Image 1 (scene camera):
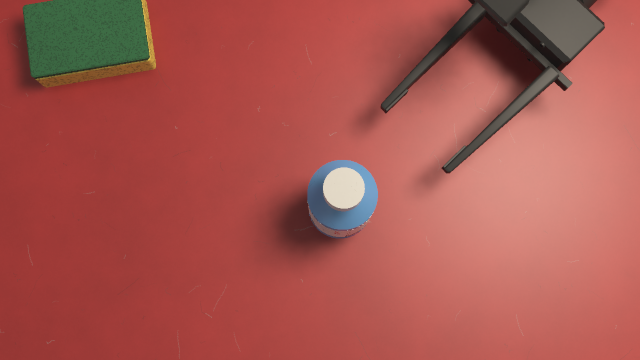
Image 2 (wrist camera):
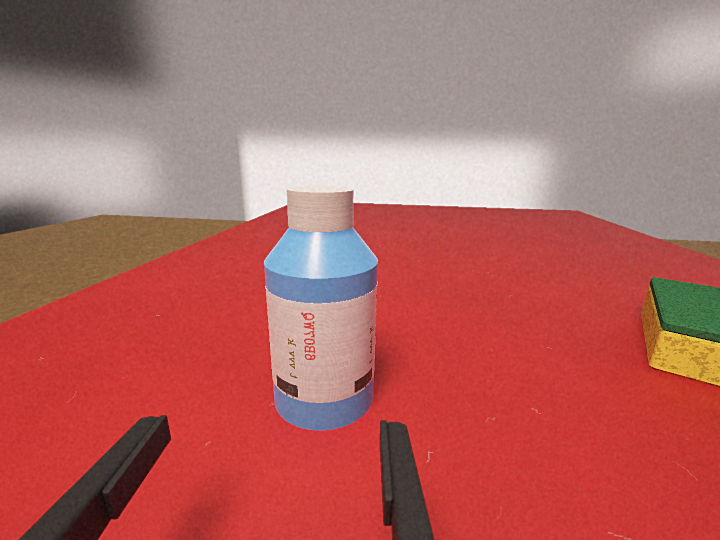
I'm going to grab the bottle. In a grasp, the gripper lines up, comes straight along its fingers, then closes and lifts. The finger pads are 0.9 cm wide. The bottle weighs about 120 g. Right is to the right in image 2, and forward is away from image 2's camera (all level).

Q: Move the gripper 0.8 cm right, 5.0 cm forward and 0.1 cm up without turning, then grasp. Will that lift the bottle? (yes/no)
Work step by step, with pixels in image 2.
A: Open fingertips: [250, 334] and [391, 337]
Their height above the table: 4.5 cm
Way in: clear.
The fingers overlap it by 0.4 cm from their tips.
They only catch its edge, so the first finger pushes it aside.
Answer: no
